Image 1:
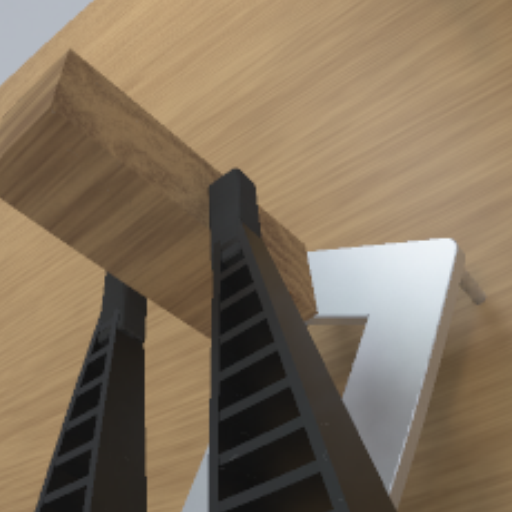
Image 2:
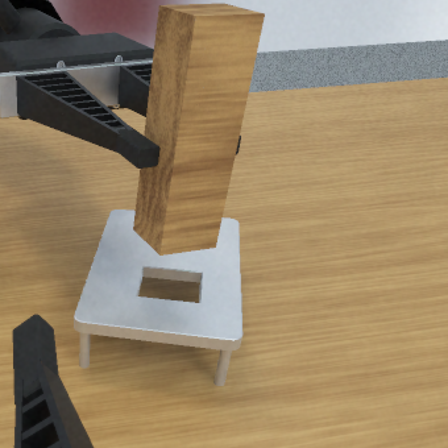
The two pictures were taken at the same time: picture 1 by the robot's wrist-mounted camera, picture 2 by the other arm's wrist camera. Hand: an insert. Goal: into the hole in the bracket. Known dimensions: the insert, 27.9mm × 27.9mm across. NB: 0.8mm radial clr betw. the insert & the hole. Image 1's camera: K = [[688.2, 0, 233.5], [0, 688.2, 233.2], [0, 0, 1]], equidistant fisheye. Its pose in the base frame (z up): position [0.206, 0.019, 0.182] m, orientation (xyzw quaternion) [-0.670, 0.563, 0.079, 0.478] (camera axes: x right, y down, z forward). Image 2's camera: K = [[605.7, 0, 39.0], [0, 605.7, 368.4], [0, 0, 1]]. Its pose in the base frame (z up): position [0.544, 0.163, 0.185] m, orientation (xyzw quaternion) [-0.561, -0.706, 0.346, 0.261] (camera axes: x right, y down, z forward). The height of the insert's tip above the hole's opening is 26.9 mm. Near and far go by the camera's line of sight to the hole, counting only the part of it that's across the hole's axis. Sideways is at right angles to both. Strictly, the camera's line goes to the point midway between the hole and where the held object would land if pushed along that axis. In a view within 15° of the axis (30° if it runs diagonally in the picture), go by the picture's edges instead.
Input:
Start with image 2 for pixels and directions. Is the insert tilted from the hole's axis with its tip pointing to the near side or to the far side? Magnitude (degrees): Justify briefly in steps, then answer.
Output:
If it were straight, the insert would be seen about 64° from end-on
It's seen about 65° from end-on
Its tail end leans 65 - 64 = 1° to the far side, so its tip points to the near side
Answer: Near side, 1°
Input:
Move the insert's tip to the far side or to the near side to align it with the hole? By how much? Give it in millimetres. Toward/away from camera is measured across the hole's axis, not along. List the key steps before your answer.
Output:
Image 2: tip at [173, 238], hole at [170, 283]
Image 1: tip at [274, 301], hole at [317, 357]
Let g be the gap along the axis, d the offset away from image 2's camera, and s the offset to the right in image 2
s ≈ -1.4 mm
In image 2 it looks 20.6 mm out along the axis: 0.86 g + 0.5 d = 20.6
In image 1 it looks -5.3 mm across the axis (down is positive): 0.9 d + 0.45 s = -5.3
Solving: g = 27.0 mm, d = -5.2 mm
Answer: Far side, 5.2 mm
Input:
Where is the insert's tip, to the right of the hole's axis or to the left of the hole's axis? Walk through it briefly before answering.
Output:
Tip at [173, 238], hole at [170, 283]
Gap along the axis ≈ 26.9 mm
Pushed straight in, it lands at [166, 288]
Its miss has a component of 2.8 px left
Scale that way ≈ 2.07 px/mm
Offset = 2.8 / 2.07 = 1.4 mm
Answer: Left
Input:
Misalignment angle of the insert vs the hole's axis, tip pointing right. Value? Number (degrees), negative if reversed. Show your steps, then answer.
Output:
Tip at [173, 238]
50 mm back along its center line: [191, 126]
If it were straight, that would be at [188, 126]
The difference has a component of 3.5 px right
At about 2.49 px/mm, that's 3.5 / 2.49 = 1.4 mm
Its tail end leans asin(1.4 / 50) = 2° that way, so its tip points left
Answer: -2
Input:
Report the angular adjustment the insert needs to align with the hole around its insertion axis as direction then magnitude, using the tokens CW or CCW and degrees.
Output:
CW 31
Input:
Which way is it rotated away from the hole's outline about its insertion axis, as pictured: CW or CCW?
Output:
CCW
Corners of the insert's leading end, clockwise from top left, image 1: [236, 290], [305, 244], [318, 313], [242, 359]
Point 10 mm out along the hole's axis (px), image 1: [298, 342]
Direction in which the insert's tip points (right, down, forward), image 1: [0.67, 0.53, 0.52]
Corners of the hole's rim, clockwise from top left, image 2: [143, 266], [201, 272], [199, 302], [137, 295]
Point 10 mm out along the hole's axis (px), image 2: [172, 265]
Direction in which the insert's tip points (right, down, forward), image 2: [-0.01, 0.79, 0.61]
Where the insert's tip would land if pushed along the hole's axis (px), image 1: [325, 342]
